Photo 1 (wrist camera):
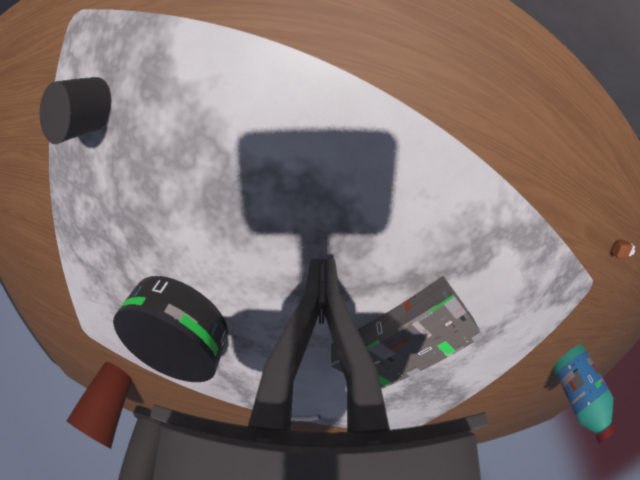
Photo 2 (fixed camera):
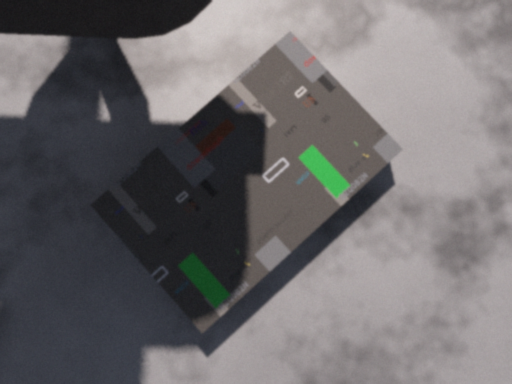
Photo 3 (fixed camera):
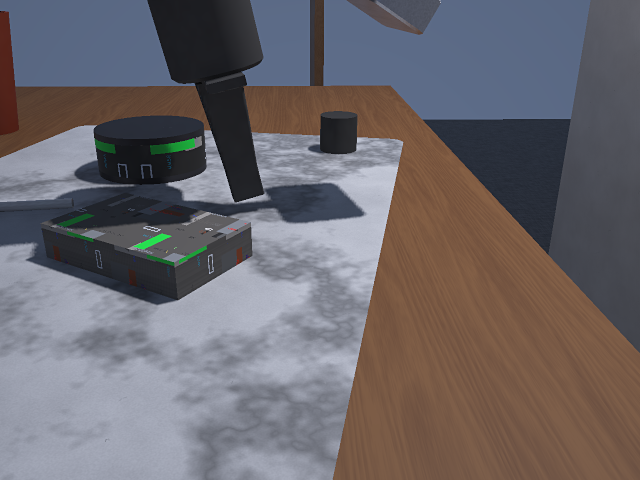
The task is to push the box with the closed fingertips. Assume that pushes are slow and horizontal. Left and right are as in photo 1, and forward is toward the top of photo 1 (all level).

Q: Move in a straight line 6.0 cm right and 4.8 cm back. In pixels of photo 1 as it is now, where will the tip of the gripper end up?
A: [409, 327]

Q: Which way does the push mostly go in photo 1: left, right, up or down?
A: right

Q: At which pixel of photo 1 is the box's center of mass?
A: [407, 343]

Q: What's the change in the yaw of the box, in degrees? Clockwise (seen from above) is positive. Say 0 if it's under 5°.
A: 13
